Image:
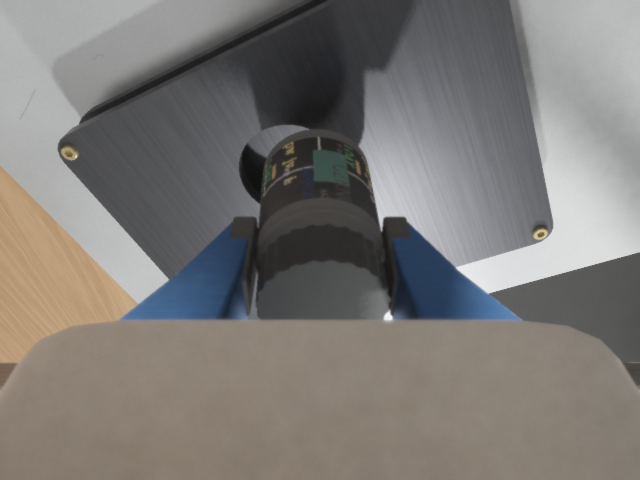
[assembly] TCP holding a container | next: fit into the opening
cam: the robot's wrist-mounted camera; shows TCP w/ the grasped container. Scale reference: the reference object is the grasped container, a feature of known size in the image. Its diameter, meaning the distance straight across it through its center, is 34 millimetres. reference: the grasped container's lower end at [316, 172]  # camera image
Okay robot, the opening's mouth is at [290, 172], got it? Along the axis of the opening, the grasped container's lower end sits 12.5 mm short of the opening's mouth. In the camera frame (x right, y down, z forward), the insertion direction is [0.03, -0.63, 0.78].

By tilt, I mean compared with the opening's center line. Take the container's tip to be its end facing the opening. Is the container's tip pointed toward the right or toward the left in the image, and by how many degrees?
Toward the left, 4.5°

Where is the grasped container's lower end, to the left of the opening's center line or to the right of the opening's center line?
right

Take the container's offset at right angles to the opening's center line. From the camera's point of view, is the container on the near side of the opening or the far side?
The near side.

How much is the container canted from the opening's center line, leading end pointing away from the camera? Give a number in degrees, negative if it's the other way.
-3.3
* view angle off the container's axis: 34.7 deg
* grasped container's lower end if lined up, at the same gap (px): [287, 191]
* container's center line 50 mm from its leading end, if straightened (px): [307, 277]
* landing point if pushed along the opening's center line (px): [317, 153]
